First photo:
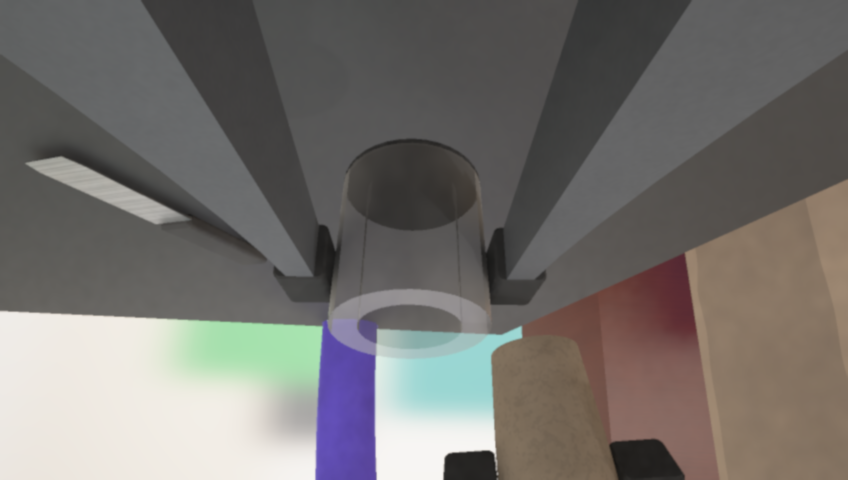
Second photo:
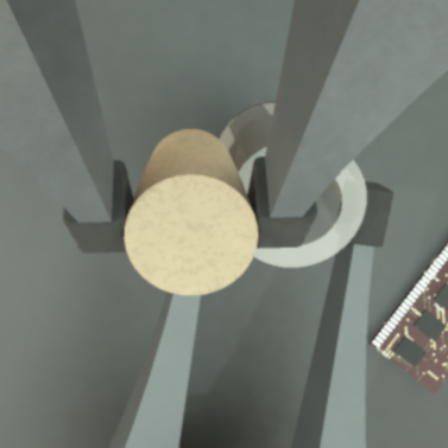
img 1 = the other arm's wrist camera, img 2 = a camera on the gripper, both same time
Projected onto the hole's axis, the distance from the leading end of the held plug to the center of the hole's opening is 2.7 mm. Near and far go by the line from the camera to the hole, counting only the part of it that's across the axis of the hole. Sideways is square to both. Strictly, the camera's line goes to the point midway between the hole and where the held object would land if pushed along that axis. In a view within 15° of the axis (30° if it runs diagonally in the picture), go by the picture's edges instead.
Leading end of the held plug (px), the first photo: (533, 353)
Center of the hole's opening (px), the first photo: (409, 328)
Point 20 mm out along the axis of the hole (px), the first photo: (408, 418)
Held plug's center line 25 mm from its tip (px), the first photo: (553, 465)
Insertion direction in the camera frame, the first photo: [0.00, -0.83, 0.55]
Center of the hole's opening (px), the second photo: (297, 205)
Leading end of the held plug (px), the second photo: (191, 168)
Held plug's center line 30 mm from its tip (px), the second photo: (191, 217)
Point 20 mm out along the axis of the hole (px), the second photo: (316, 237)
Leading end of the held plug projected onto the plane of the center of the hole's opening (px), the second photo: (190, 165)
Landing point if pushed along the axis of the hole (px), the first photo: (532, 342)

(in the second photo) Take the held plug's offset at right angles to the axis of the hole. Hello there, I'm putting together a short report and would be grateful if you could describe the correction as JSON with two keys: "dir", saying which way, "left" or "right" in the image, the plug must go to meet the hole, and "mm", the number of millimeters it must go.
{"dir": "right", "mm": 22.3}

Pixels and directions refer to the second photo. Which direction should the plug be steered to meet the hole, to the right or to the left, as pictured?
It should be steered to the right.

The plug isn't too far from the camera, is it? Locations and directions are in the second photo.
No, it isn't.

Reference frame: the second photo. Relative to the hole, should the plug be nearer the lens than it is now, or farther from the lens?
Farther

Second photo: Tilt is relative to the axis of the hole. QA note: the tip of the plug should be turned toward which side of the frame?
Left

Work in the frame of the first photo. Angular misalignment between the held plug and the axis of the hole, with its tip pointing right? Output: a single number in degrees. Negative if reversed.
-2
